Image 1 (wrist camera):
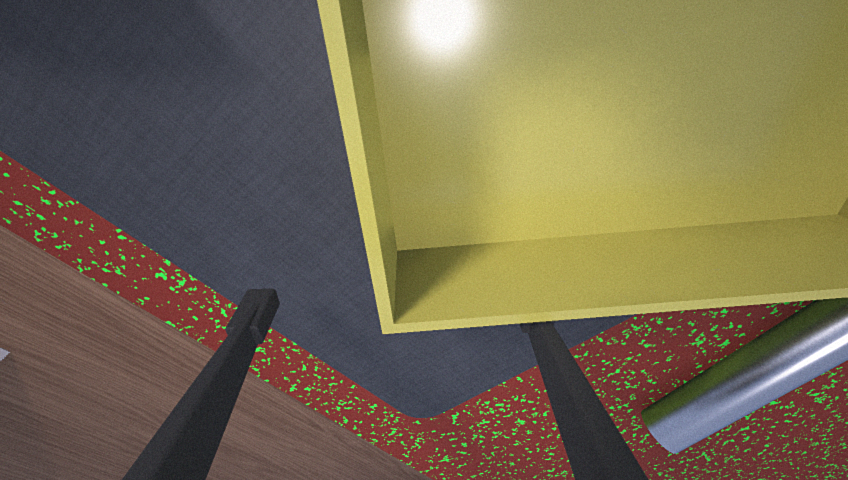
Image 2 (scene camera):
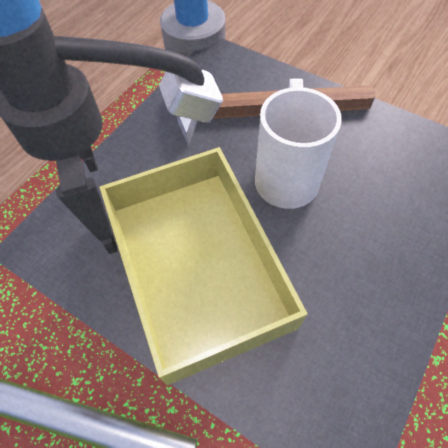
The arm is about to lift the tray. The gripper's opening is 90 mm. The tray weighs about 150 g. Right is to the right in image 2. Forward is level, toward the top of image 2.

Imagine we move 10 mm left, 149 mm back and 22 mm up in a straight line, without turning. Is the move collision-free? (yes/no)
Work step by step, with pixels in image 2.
Path of the gripper's tip: [102, 205] to [52, 353]
Height above the table: 17 mm to 39 mm
Nothing is in the way.
Answer: yes
